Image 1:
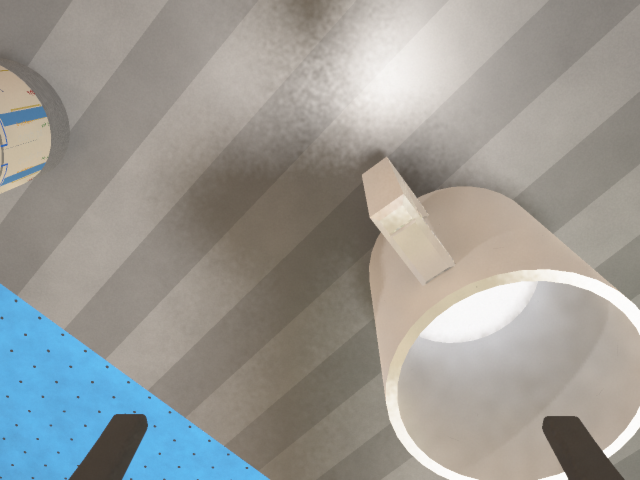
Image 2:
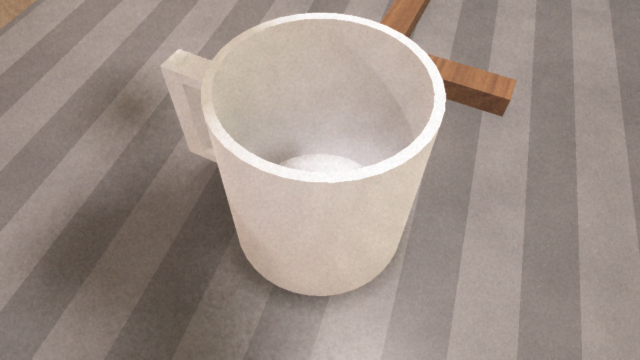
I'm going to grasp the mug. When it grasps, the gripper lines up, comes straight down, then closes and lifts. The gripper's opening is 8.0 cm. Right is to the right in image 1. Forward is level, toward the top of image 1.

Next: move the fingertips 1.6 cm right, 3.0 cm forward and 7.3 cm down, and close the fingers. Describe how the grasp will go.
It slips out as the fingers close.
